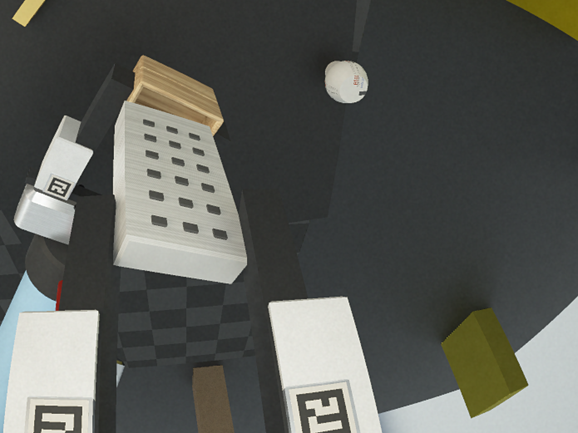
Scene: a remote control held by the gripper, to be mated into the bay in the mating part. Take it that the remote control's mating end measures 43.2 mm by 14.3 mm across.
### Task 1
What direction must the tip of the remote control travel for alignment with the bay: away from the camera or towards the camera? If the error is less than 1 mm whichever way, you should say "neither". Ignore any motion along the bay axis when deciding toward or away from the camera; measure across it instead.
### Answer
Away
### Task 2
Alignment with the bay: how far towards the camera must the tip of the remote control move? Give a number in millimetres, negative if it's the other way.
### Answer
-5.2
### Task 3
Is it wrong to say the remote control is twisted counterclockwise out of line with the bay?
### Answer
No
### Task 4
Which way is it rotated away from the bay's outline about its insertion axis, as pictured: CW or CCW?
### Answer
CCW
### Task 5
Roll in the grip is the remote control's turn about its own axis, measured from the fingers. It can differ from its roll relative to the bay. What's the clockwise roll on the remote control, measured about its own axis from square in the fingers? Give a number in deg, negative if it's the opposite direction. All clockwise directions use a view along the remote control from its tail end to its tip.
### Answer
25
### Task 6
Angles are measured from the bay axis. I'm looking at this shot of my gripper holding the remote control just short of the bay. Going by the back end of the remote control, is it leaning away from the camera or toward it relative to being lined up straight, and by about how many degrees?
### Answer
Away from the camera, 2°
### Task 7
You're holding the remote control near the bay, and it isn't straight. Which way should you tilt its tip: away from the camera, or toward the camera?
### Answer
away
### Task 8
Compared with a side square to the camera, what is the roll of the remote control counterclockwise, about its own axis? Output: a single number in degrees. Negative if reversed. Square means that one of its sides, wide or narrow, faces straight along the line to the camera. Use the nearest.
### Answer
-30
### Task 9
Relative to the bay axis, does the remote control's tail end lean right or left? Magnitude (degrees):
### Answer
Right, 2°
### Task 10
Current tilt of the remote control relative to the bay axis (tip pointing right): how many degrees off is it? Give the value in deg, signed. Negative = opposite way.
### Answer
-2
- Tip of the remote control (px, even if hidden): (162, 124)
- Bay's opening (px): (174, 116)
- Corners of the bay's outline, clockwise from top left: (143, 87), (217, 122), (202, 143), (130, 111)
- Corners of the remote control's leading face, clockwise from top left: (126, 102), (205, 126), (195, 145), (118, 123)
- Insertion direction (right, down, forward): [-0.12, -0.76, 0.64]
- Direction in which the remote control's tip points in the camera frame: [-0.16, -0.77, 0.61]
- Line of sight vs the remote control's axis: 31°
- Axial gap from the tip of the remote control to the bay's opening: 16.5 mm
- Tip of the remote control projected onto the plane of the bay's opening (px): (161, 109)
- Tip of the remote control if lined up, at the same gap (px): (176, 132)
